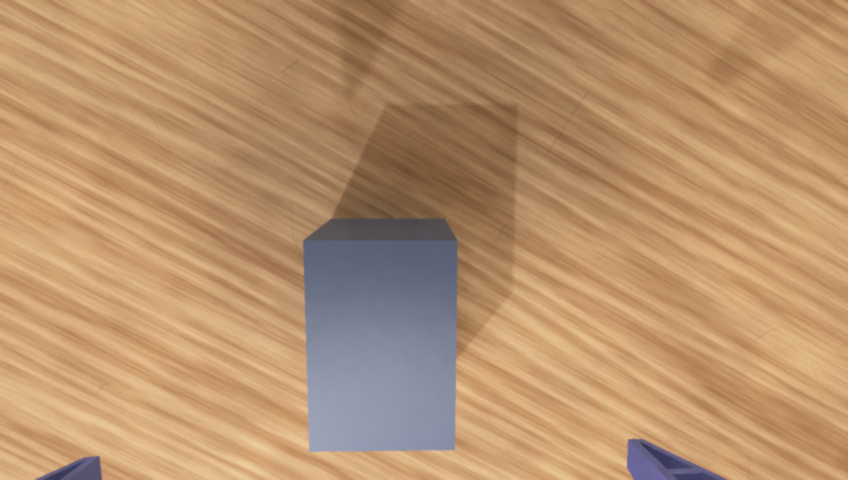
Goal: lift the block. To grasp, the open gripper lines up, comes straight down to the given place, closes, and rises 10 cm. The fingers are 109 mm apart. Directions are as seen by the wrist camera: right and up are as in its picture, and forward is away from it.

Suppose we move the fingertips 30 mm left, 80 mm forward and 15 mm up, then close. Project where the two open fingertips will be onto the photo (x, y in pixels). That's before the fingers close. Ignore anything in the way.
(147, 332) and (459, 323)

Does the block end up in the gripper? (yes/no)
yes

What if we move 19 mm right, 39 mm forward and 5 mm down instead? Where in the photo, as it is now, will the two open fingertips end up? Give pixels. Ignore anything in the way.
(251, 429) and (643, 416)

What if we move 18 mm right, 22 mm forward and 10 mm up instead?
(226, 395) and (667, 381)
